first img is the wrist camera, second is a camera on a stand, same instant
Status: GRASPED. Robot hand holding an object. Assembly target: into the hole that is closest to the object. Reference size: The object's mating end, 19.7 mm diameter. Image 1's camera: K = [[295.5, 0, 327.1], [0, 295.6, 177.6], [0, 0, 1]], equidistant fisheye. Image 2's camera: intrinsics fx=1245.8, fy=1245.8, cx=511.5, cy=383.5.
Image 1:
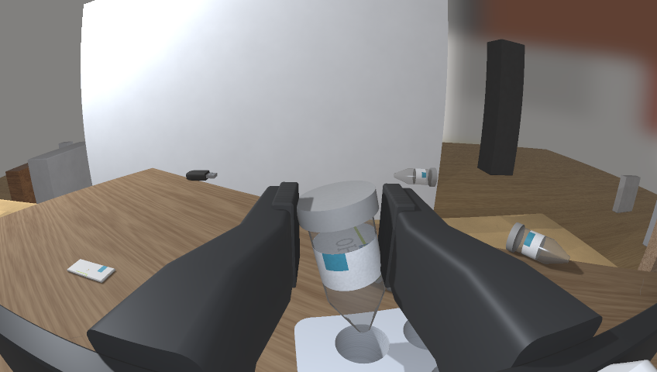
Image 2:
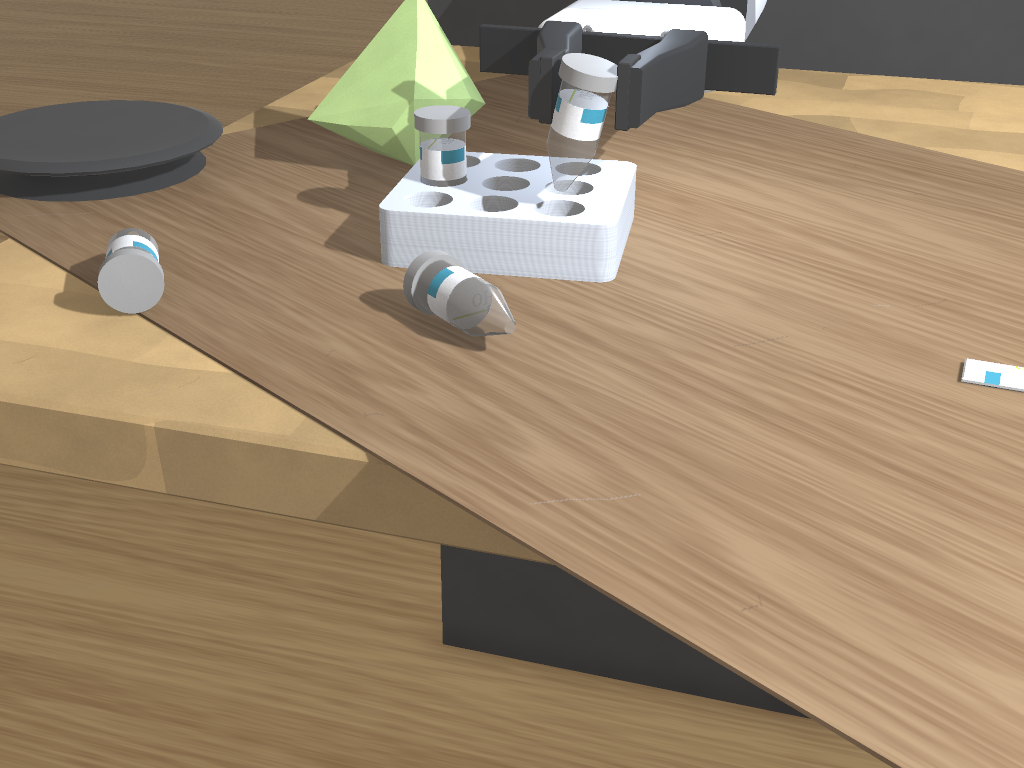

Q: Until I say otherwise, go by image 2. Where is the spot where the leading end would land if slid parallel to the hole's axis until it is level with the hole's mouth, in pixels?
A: (559, 208)
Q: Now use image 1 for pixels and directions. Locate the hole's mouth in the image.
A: (362, 342)
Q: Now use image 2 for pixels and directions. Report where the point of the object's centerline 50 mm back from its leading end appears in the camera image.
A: (591, 70)
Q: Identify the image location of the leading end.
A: (560, 188)
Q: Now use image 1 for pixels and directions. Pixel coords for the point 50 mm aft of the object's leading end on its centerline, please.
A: (336, 201)
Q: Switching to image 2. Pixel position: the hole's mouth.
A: (559, 208)
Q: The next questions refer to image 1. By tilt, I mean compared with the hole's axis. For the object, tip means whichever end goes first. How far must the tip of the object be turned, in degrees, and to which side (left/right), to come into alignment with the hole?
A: 14 degrees, left
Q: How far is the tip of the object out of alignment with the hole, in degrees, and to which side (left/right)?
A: 14 degrees, right
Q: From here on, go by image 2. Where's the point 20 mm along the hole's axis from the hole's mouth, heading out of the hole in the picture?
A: (560, 159)
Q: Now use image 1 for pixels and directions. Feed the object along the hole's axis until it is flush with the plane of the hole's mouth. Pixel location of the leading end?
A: (361, 342)
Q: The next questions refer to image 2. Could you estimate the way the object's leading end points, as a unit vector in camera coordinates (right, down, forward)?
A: [-0.21, 0.81, 0.54]
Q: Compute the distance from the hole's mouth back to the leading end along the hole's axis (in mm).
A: 8 mm
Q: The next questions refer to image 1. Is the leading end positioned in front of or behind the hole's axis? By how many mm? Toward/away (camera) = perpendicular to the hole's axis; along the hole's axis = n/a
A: 0 mm
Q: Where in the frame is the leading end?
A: (363, 327)
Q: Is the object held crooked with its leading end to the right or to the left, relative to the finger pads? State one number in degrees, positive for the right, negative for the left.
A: 13
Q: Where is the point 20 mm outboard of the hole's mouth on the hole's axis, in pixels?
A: (367, 304)
